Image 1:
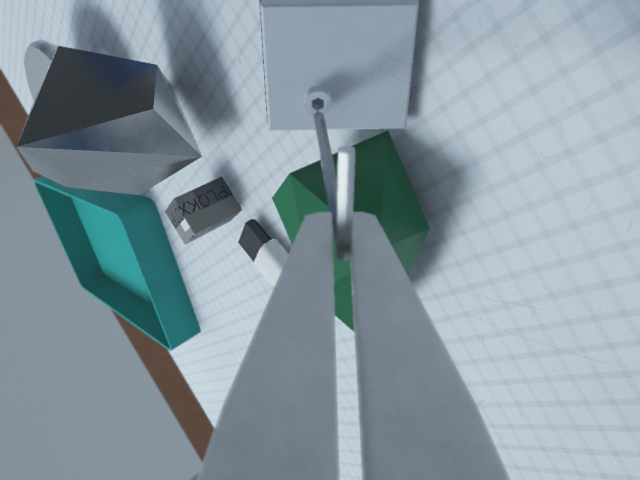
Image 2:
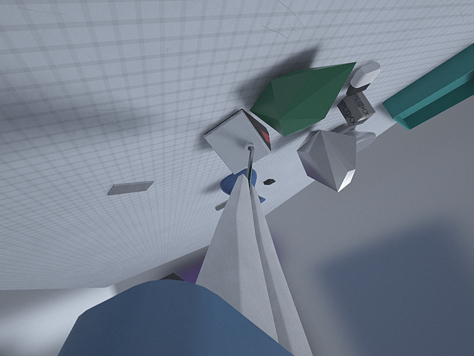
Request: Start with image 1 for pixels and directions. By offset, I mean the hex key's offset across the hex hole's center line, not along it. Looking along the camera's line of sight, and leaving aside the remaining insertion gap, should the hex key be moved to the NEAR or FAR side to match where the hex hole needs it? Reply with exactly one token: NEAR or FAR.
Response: NEAR
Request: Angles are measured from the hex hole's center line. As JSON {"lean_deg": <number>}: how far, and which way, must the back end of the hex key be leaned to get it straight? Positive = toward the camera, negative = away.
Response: {"lean_deg": -1.8}
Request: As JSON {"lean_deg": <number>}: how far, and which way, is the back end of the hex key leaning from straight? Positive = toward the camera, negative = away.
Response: {"lean_deg": 1.8}
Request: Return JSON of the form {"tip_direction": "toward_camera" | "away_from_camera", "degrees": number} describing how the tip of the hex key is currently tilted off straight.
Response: {"tip_direction": "away_from_camera", "degrees": 1.8}
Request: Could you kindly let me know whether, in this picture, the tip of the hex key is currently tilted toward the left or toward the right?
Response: The tip is tilted toward the left.
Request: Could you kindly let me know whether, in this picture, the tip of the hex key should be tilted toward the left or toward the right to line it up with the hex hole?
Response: The tip should be tilted toward the right.
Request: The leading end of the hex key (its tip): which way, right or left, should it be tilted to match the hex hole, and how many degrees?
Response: Right, 2.6°
